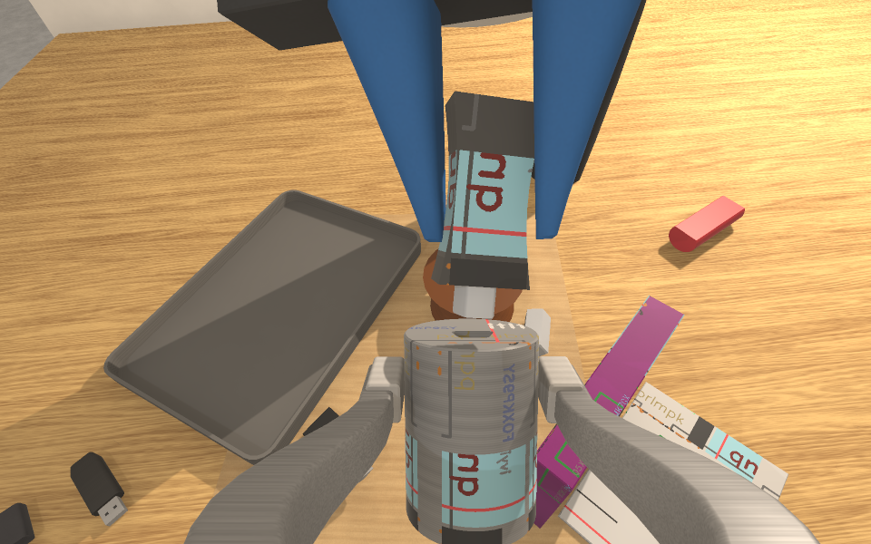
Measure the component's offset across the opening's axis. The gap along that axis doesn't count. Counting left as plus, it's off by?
-1 mm

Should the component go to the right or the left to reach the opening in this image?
The left

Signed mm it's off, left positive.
-1 mm

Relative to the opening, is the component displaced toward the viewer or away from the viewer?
Toward the viewer

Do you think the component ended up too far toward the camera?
Yes

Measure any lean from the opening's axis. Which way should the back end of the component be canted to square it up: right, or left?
It should be canted left.
